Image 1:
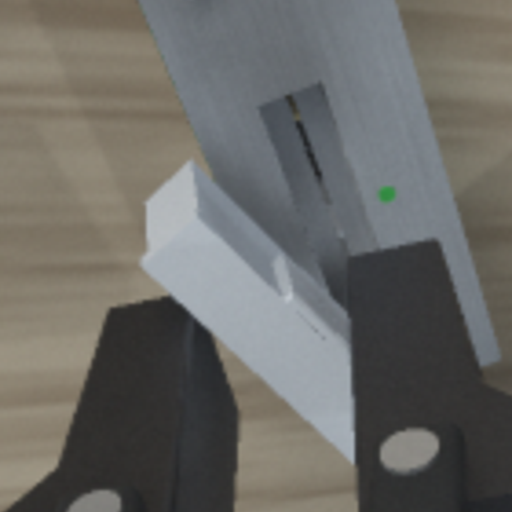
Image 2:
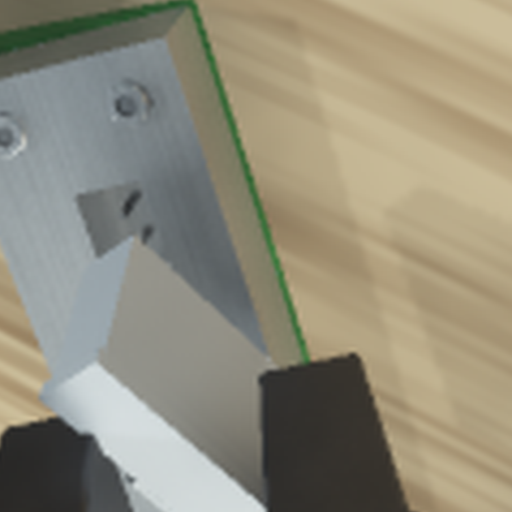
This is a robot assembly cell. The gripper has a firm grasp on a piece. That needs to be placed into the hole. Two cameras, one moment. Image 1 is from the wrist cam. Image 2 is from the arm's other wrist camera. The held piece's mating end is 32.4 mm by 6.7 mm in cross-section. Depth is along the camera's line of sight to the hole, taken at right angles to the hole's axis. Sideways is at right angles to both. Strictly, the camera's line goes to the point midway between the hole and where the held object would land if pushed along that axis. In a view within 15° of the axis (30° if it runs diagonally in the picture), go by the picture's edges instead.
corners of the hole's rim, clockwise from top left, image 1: [257, 106], [321, 81], [400, 308], [343, 329]
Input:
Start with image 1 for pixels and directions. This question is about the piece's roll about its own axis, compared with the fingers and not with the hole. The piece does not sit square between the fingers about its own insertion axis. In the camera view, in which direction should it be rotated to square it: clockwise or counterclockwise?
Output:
Clockwise
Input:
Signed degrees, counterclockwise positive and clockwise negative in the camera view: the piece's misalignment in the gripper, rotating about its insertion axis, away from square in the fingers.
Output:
28°
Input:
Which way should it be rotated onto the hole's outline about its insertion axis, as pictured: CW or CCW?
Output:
CW
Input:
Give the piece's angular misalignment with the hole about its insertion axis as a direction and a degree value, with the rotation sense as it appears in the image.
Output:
anticlockwise 22 deg
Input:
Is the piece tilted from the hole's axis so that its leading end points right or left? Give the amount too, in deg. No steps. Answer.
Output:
1° right
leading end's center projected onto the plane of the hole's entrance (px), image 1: [258, 240]
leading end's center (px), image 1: [271, 280]
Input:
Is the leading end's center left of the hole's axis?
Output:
yes
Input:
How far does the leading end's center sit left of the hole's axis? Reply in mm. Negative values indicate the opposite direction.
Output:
+9.0
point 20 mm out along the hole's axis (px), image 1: [375, 317]
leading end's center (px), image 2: [223, 352]
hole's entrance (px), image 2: [157, 328]
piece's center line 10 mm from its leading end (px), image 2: [211, 422]
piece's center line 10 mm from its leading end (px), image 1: [281, 318]
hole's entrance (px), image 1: [333, 213]
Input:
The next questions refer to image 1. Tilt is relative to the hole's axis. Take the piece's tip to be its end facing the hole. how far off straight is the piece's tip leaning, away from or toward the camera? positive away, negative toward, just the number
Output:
+13°
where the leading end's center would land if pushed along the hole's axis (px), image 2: [238, 315]
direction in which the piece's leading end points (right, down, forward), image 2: [0.12, -0.71, 0.70]
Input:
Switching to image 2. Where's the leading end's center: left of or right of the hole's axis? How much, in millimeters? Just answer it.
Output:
7.1 mm right
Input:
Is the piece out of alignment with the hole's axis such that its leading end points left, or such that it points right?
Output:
left
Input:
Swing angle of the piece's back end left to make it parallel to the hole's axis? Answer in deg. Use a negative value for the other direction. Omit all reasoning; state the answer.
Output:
+9
